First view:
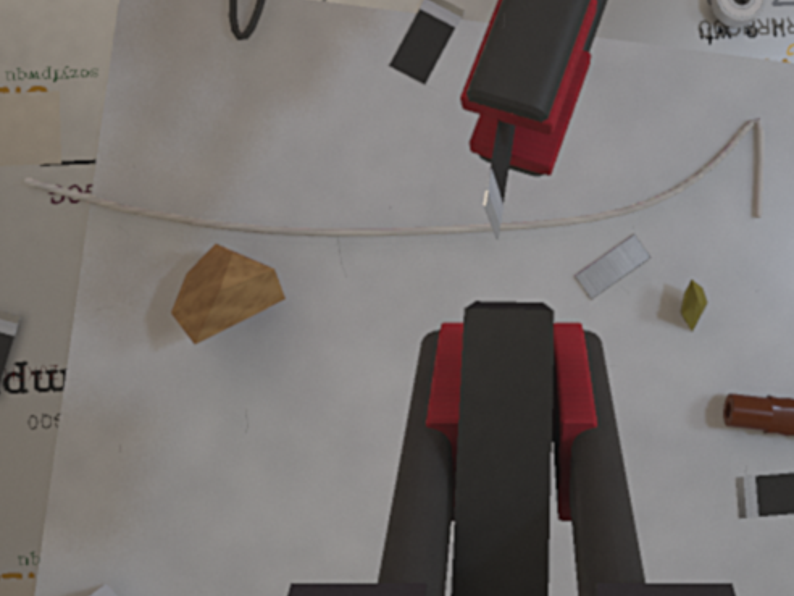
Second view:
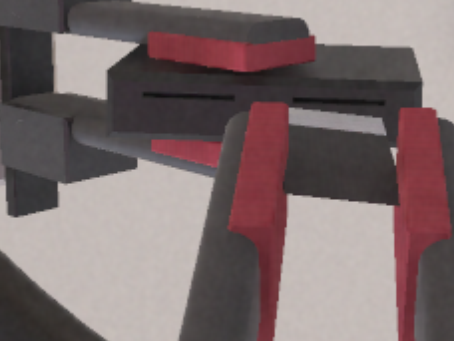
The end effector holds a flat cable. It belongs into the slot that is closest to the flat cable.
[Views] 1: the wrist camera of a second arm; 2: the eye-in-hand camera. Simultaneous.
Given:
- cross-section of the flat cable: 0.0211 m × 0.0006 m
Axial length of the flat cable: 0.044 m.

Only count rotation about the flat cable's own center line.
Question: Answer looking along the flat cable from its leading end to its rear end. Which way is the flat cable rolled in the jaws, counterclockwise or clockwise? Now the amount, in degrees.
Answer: counterclockwise, 6°
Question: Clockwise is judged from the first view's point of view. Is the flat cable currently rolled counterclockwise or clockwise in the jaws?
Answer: counterclockwise
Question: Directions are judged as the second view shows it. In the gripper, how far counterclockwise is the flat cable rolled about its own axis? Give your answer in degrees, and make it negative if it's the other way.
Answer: -6
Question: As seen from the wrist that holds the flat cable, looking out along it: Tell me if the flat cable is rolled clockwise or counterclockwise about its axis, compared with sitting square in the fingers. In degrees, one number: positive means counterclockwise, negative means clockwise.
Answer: -6
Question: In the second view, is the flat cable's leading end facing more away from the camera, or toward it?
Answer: away
